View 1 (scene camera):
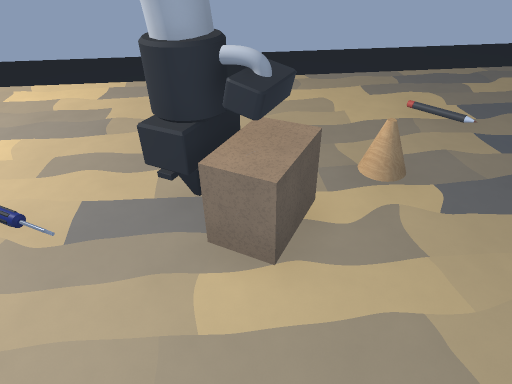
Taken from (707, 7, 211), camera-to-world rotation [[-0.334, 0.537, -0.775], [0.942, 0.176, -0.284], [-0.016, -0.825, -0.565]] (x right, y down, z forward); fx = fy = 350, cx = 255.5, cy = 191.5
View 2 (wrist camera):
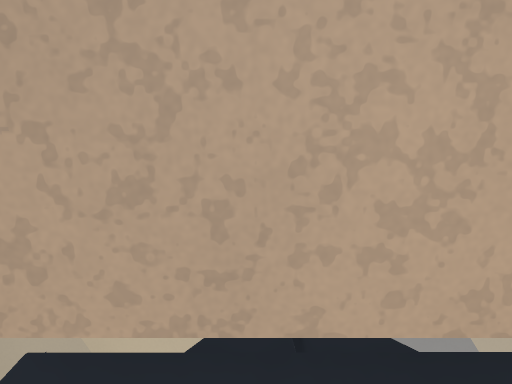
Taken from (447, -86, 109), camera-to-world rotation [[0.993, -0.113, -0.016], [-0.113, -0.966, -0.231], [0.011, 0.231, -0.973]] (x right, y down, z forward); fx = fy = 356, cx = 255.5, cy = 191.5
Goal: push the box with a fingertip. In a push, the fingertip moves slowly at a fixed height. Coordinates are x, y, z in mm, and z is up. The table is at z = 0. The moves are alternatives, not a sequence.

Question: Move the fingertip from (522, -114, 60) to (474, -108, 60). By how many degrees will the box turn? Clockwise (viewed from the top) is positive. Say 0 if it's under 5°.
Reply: 21

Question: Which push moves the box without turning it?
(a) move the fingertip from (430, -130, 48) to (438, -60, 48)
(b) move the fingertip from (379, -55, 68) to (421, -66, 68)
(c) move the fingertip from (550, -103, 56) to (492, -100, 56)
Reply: (b)
